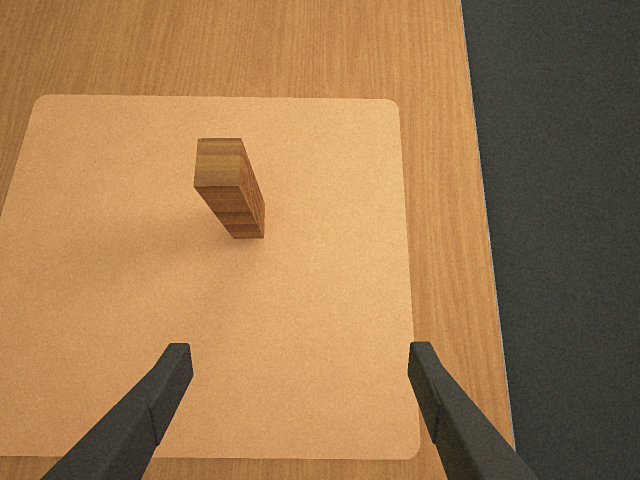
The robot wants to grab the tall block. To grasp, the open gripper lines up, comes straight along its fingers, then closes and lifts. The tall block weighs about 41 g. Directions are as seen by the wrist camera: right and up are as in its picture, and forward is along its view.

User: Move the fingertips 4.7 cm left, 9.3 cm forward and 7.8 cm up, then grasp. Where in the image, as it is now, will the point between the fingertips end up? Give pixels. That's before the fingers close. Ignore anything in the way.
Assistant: (241, 204)

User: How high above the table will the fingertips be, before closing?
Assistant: 3.6 cm

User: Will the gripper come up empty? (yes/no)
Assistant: no
